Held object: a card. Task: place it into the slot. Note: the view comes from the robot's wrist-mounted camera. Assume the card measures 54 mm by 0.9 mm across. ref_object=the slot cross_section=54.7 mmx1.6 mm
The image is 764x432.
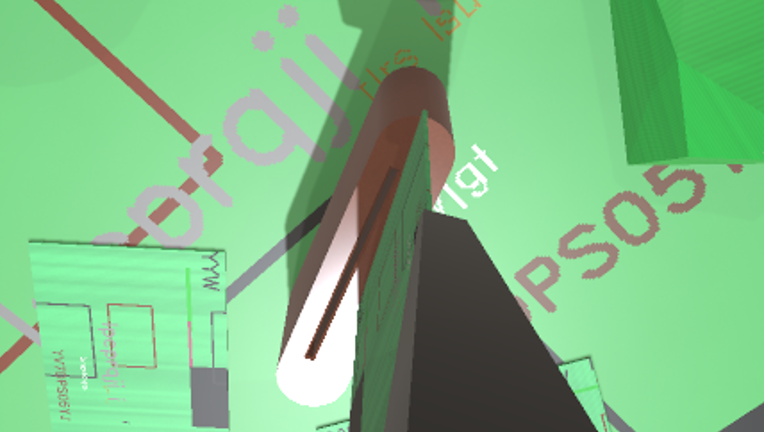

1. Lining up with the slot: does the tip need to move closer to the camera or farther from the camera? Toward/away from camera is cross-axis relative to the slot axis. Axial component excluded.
Farther
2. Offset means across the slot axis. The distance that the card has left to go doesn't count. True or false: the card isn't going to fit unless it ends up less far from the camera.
False
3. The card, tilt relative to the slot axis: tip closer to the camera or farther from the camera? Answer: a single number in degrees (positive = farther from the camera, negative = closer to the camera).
-3
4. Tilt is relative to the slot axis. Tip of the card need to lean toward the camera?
No
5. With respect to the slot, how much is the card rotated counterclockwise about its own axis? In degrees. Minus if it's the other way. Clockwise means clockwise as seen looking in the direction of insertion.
7
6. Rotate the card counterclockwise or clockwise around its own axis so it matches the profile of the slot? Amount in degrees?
Clockwise, 7°
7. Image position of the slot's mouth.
[349, 269]
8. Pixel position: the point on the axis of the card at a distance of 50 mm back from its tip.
[387, 339]
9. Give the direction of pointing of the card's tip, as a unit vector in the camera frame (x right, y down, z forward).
[0.01, -0.53, 0.85]
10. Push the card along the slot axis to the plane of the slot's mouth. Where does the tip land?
[390, 213]
